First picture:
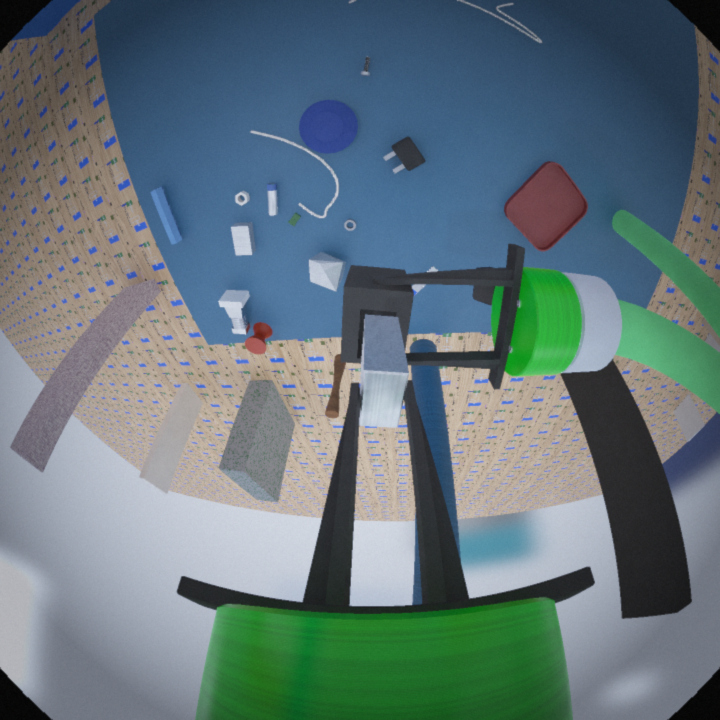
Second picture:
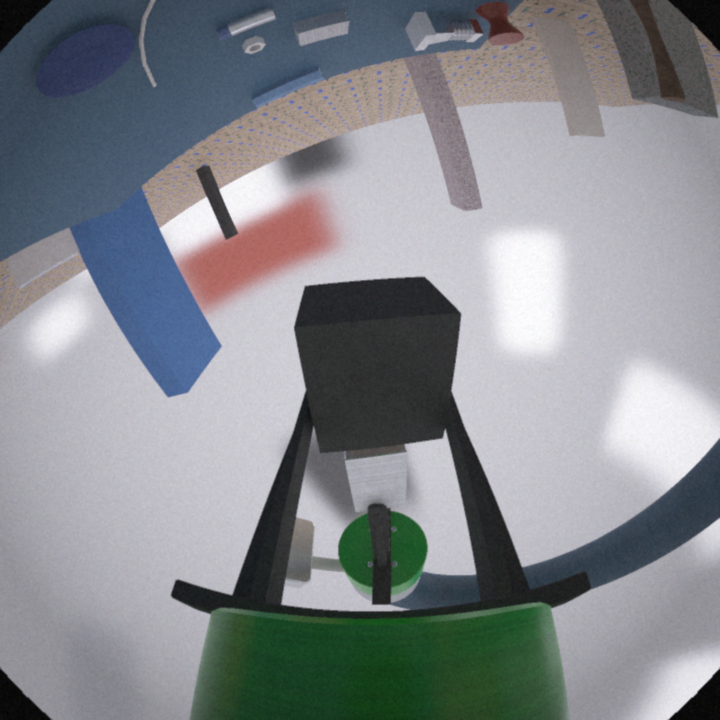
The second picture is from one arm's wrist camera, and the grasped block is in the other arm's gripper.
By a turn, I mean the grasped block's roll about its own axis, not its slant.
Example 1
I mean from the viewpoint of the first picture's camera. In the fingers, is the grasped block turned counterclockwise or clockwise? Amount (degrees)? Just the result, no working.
clockwise, 8.0°

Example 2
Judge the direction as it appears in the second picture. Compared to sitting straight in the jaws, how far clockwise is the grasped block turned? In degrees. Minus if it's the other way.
-8.0
